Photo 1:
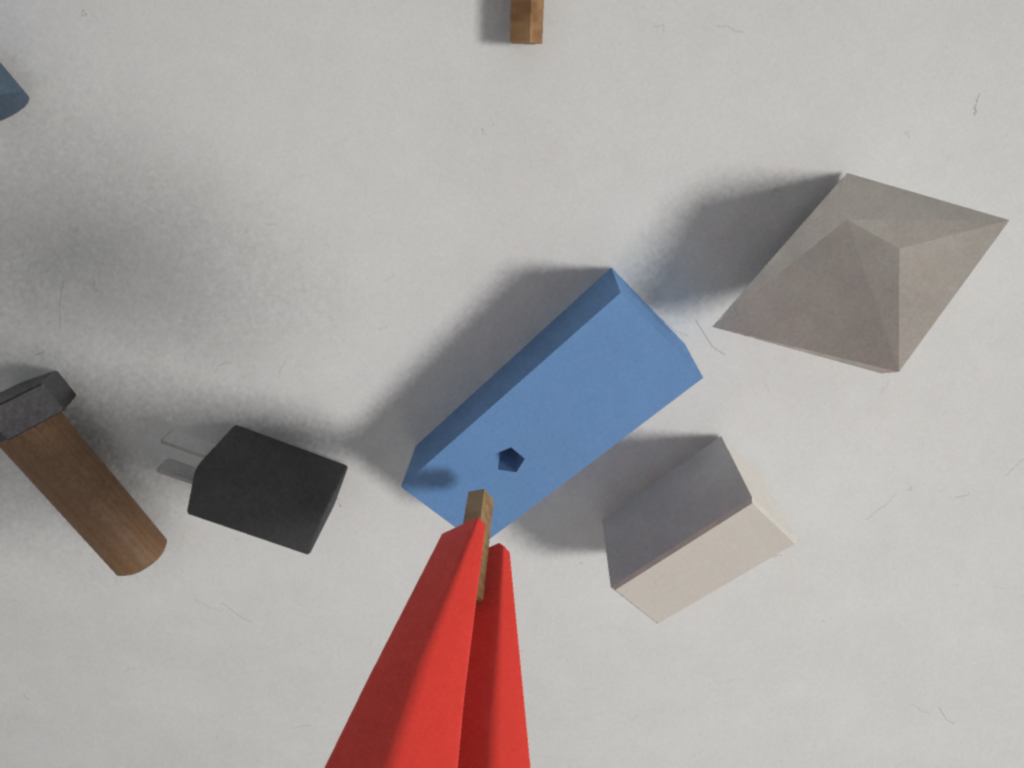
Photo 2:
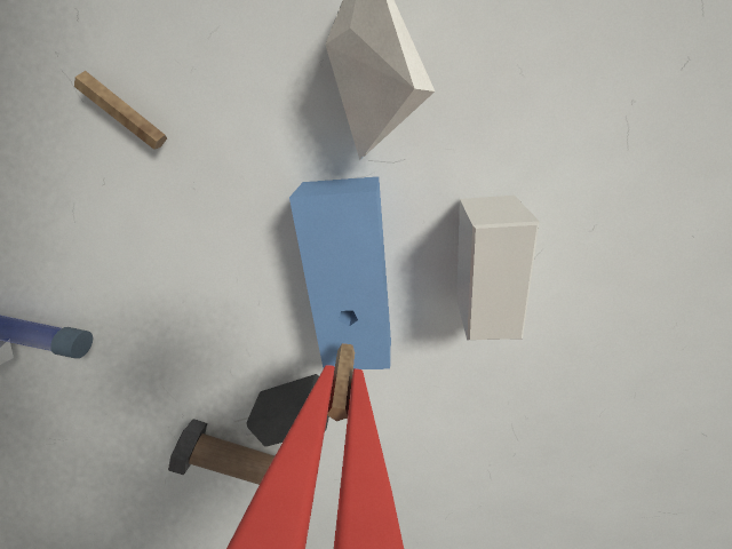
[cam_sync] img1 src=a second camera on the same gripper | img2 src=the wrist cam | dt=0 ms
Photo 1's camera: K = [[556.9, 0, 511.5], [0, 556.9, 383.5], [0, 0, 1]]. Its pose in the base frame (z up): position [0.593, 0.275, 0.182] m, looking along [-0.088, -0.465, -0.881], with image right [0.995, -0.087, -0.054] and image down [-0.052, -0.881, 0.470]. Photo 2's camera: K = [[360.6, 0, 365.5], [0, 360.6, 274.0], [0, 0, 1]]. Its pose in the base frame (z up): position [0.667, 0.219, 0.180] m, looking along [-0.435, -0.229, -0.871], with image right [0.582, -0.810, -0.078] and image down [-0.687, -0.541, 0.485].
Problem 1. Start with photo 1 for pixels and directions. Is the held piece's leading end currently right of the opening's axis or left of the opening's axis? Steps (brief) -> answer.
Tip at (479, 498), opening at (508, 460)
Gap along the axis ≈ 9.5 mm
Pushed straight in, it lands at (482, 478)
Its miss has a component of 23.3 px left
Scale that way ≈ 3.3 px/mm
Offset = 23.3 / 3.3 = 7.1 mm
Final answer: left
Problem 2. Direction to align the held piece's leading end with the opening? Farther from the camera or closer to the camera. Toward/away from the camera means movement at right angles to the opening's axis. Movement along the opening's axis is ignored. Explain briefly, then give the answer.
Photo 1: tip at (479, 498), opening at (508, 460)
Photo 2: tip at (346, 349), opening at (348, 317)
Let g be the gap along the axis, d the offset away from photo 1's camera, and s the offset to the right in photo 1
s ≈ -7.1 mm
In photo 1 it looks 11.9 mm out along the axis: 0.59 g + 0.81 d + 0.03 s = 11.9
In photo 2 it looks 2.2 mm across the axis (right is positive): 0.8 d + 0.6 s = 2.2
Solving: g = 9.4 mm, d = 8.1 mm
Final answer: closer
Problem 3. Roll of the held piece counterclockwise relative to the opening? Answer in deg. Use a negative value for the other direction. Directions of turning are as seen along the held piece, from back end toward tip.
-13
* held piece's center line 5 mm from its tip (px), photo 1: (478, 510)
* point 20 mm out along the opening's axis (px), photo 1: (504, 504)
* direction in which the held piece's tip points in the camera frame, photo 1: [0.05, -0.50, 0.86]
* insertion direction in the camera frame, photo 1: [0.05, -0.47, 0.88]
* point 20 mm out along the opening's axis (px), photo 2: (342, 346)
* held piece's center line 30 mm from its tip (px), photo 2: (339, 403)
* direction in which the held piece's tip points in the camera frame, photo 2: [0.05, -0.50, 0.86]
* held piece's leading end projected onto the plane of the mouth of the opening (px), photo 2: (349, 336)
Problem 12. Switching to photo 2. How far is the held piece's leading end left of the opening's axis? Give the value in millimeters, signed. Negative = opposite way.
-2.1
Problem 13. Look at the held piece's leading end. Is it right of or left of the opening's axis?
right
